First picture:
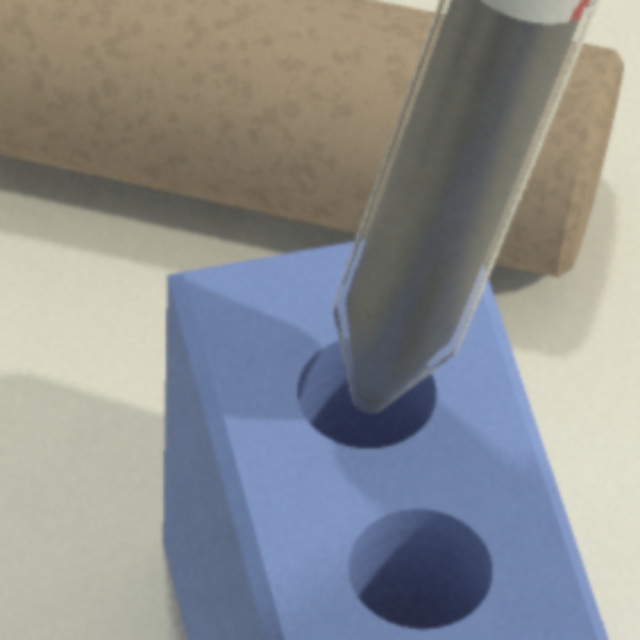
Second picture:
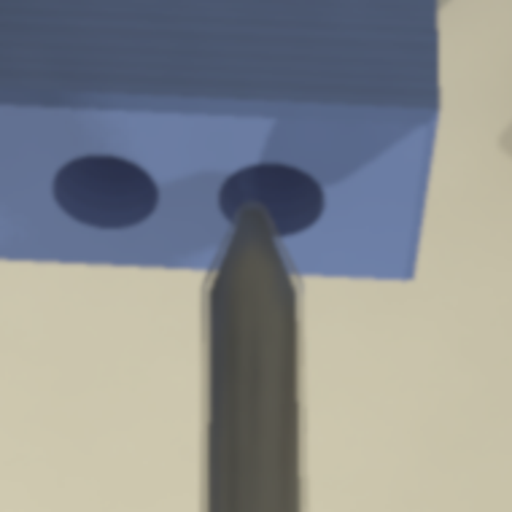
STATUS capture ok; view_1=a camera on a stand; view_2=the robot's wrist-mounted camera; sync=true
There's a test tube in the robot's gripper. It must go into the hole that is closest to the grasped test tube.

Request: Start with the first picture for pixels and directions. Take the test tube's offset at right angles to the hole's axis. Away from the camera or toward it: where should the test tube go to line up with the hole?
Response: Away from it

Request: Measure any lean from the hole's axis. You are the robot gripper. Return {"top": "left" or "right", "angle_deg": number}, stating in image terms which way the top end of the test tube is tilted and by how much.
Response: {"top": "right", "angle_deg": 10}

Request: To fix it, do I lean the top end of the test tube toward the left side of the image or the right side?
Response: Left side

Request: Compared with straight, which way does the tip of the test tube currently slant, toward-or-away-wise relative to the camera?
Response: Toward the camera

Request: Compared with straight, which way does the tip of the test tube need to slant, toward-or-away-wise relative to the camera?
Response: Away from the camera

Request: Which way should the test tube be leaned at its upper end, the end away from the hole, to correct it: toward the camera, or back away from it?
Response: Toward the camera
